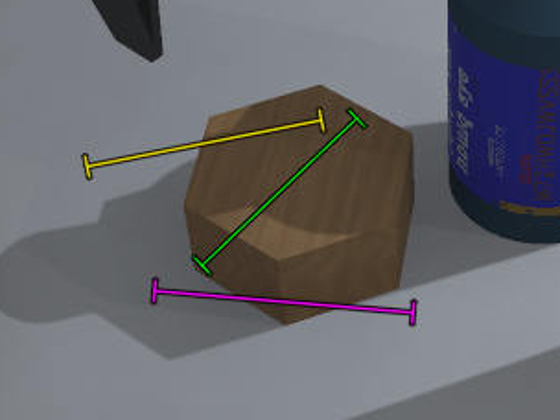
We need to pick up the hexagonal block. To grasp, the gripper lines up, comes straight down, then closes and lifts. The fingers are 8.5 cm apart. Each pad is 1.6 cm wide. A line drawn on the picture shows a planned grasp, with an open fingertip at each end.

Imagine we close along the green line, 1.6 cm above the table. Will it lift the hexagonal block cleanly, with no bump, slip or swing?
Yes.
